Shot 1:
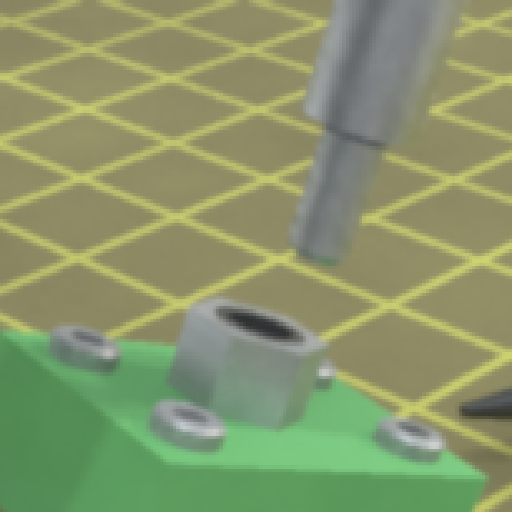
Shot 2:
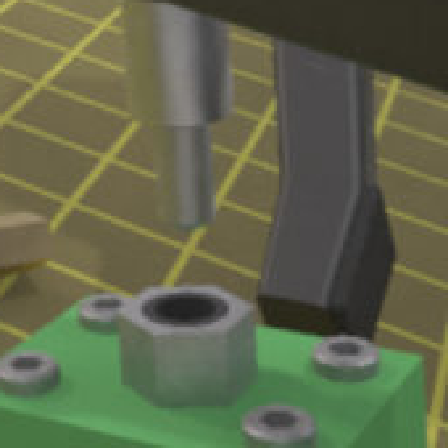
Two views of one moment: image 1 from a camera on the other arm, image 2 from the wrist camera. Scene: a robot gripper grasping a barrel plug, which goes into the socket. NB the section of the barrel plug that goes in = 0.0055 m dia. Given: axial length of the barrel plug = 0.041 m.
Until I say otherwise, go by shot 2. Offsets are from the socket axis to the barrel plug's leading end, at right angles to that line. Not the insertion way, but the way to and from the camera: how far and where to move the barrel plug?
3 mm closer to the camera

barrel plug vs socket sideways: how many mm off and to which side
1 mm, right

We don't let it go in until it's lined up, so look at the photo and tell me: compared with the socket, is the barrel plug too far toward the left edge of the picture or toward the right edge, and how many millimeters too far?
Toward the right edge, 1 mm
